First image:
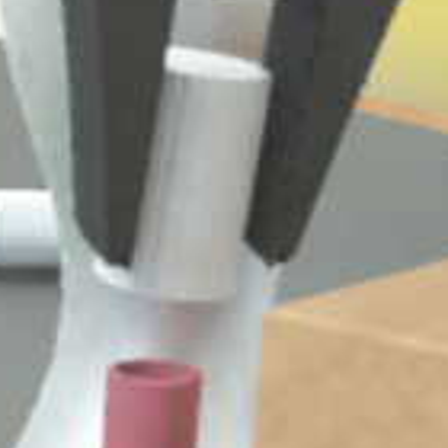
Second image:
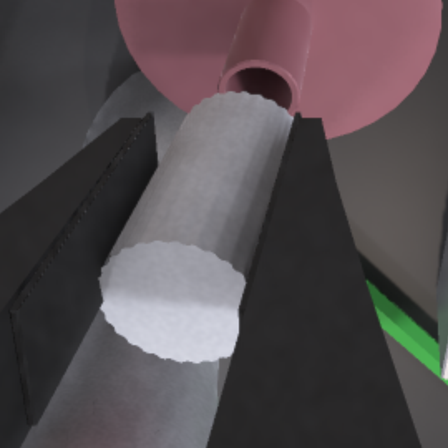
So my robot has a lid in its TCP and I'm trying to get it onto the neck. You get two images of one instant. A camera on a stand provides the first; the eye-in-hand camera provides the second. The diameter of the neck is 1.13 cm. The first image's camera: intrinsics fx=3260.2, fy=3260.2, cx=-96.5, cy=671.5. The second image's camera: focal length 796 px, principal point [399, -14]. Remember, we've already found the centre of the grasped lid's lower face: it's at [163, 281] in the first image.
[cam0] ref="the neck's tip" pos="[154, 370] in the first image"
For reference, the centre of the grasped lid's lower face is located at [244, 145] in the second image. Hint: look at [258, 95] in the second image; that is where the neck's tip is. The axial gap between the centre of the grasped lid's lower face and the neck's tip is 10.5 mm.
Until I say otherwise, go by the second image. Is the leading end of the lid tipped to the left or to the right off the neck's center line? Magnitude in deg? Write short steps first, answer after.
Leading end at [244, 145]
20 mm back along its center line: [194, 264]
If it were straight, that would be at [210, 272]
The difference has a component of 17.6 px to the left
At about 9.88 px/mm, that's 17.6 / 9.88 = 1.8 mm
Its tail end leans asin(1.8 / 20) = 5° that way, so its leading end points to the right
Answer: Right, 5°
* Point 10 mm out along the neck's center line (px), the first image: [161, 285]
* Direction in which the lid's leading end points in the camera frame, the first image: [-0.14, 0.92, 0.36]
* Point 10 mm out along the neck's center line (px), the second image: [245, 142]
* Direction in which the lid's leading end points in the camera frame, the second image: [0.08, -0.43, 0.90]
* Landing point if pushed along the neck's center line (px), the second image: [257, 95]
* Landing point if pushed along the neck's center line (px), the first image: [155, 370]
